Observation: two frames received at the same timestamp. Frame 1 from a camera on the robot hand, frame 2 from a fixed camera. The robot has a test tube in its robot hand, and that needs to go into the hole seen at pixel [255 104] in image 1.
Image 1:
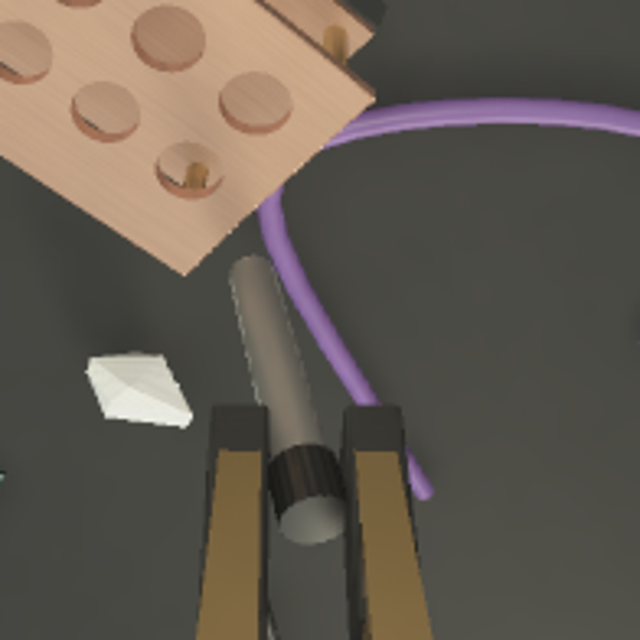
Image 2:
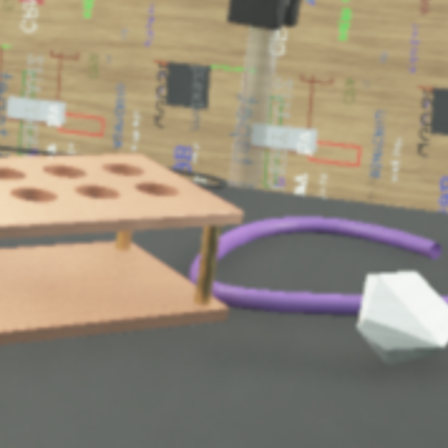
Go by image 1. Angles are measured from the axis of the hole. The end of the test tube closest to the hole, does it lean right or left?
It leans left.
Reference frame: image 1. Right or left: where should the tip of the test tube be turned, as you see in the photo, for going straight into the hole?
right
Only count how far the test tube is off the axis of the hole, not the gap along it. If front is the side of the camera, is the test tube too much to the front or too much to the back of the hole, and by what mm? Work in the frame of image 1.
Too much to the back, 37 mm.
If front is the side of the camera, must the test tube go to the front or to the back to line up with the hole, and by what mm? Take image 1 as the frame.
To the front, 37 mm.
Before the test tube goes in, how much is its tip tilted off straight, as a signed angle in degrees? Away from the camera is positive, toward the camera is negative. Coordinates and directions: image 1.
+6°
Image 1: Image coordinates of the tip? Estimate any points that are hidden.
(251, 272)
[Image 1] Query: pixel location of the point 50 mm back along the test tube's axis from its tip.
(297, 449)
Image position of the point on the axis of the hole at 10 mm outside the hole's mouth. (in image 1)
(250, 131)
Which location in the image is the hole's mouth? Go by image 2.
(123, 169)
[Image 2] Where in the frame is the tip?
(243, 187)
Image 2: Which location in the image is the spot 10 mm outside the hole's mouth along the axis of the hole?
(127, 137)
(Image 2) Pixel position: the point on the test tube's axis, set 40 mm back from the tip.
(262, 51)
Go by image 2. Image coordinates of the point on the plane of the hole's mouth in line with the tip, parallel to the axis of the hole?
(242, 196)
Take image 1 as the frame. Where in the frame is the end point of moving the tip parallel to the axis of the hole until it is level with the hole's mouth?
(252, 264)
